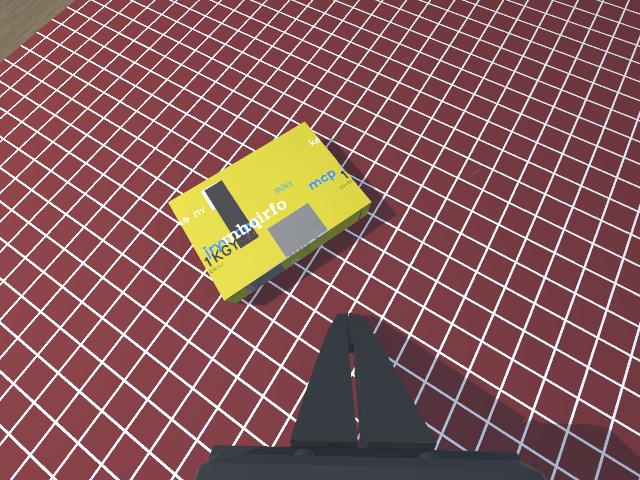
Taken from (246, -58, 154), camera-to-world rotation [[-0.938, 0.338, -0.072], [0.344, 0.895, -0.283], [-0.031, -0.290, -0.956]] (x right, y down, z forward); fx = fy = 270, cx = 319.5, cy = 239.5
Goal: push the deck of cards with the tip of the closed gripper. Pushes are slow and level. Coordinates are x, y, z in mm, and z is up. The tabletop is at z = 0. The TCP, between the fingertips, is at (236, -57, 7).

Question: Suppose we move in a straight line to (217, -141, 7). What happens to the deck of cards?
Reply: It slides, and turns counterclockwise by about 35° (seen from above).

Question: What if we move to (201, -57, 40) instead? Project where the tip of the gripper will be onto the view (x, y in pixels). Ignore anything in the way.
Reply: (430, 285)
